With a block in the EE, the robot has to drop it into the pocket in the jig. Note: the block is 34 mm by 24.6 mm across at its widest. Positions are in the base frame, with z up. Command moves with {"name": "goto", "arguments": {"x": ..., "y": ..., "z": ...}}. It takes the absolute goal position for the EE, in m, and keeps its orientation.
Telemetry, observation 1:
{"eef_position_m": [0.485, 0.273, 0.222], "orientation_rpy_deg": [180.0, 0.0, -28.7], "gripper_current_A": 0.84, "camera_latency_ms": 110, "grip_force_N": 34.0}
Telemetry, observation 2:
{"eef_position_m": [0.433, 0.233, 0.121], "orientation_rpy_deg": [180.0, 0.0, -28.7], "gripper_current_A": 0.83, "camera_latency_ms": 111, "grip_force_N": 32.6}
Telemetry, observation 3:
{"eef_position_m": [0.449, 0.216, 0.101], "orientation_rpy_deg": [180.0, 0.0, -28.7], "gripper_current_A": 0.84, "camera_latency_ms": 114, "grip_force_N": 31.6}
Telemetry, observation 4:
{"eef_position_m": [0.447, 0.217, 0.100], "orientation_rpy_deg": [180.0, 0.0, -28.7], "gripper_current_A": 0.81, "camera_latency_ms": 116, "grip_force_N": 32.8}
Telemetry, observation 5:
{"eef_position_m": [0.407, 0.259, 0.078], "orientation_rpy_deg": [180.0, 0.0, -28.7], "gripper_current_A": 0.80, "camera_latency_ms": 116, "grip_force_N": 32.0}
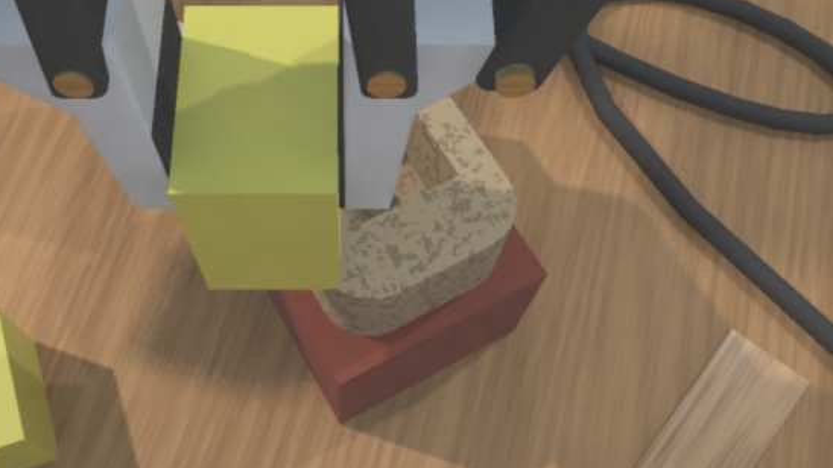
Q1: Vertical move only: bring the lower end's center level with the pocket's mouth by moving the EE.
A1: {"name": "goto", "arguments": {"x": 0.407, "y": 0.259, "z": 0.071}}
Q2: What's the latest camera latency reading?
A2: 116 ms
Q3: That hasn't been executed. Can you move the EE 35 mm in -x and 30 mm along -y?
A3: {"name": "goto", "arguments": {"x": 0.372, "y": 0.229, "z": 0.078}}
